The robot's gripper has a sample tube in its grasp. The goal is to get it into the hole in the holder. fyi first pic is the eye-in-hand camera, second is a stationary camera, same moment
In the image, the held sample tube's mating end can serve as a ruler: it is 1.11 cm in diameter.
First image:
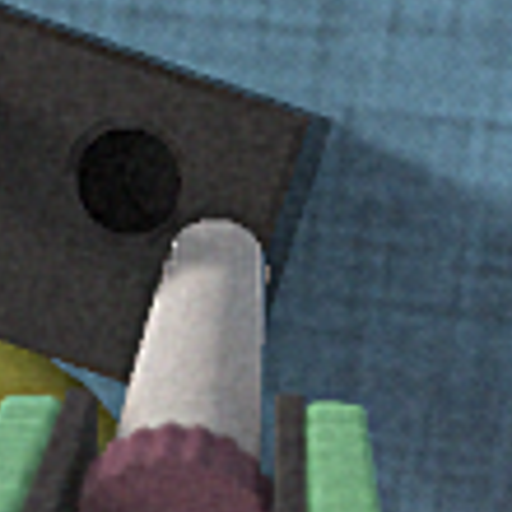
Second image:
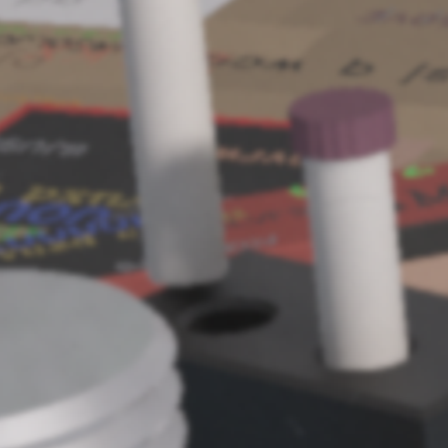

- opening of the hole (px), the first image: [126, 182]
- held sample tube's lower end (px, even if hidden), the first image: [216, 267]
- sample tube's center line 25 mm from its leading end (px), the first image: [203, 349]
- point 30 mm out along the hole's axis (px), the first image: [53, 198]
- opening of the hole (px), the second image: [228, 316]
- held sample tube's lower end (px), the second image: [188, 278]
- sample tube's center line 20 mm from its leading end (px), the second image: [173, 134]
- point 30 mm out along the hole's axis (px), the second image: [204, 107]
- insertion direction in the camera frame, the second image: [0.06, 0.89, 0.45]
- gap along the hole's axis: 1.4 mm
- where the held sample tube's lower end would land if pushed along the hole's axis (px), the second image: [189, 287]
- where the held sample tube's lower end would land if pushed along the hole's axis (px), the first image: [218, 265]
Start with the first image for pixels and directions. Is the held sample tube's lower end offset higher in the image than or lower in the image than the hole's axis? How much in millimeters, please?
9.0 mm lower
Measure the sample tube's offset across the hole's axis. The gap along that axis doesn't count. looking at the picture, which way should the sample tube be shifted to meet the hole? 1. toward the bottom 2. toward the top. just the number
2
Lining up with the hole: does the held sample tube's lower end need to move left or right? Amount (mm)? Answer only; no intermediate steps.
10.0 mm left
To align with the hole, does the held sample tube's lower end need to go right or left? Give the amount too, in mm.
10.0 mm left
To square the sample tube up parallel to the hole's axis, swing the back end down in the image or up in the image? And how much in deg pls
11° up
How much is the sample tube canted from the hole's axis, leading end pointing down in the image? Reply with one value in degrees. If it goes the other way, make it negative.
-11
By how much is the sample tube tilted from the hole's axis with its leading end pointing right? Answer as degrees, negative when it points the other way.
-5
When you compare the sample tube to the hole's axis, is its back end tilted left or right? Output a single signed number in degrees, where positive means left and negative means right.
-5
